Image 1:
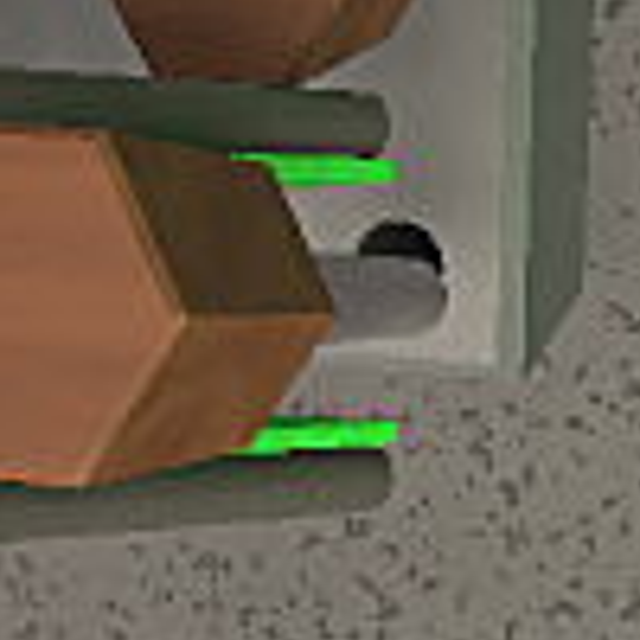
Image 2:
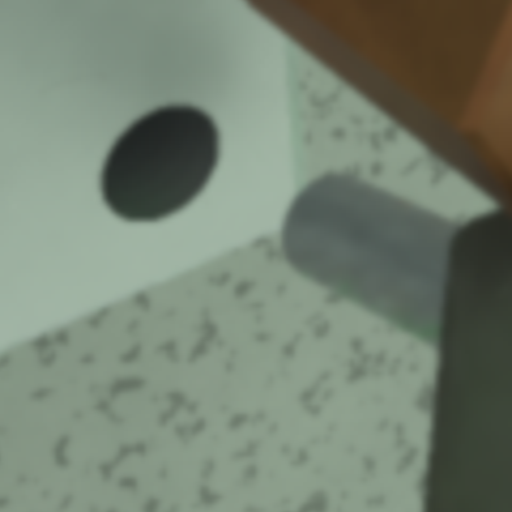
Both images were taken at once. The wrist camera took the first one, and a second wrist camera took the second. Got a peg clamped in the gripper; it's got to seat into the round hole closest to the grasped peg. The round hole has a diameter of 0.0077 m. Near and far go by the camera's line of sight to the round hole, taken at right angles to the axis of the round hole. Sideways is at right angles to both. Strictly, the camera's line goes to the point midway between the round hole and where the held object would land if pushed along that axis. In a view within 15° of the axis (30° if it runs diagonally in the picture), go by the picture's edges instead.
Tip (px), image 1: (408, 297)
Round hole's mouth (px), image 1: (398, 265)
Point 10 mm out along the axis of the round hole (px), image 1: (366, 295)
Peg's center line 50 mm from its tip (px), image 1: (193, 299)
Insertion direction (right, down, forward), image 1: [0.16, -0.25, 0.95]
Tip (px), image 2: (330, 226)
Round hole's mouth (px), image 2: (161, 163)
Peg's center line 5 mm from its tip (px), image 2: (376, 249)
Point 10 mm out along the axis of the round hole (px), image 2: (247, 245)
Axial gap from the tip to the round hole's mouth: 12 mm
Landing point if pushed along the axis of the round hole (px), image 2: (221, 129)
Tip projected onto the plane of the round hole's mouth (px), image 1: (445, 260)
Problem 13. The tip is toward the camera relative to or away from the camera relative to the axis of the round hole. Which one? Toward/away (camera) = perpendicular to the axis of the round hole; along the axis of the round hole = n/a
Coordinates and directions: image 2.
Away
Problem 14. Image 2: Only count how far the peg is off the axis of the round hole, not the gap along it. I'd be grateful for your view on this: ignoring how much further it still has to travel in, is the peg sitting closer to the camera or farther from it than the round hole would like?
farther
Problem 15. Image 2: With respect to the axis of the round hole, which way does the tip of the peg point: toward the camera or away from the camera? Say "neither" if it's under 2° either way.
Away
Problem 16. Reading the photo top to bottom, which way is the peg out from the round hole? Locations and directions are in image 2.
Toward the top
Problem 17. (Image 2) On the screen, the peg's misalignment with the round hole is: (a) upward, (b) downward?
(a) upward
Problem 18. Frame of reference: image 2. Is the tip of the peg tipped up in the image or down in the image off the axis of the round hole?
Down
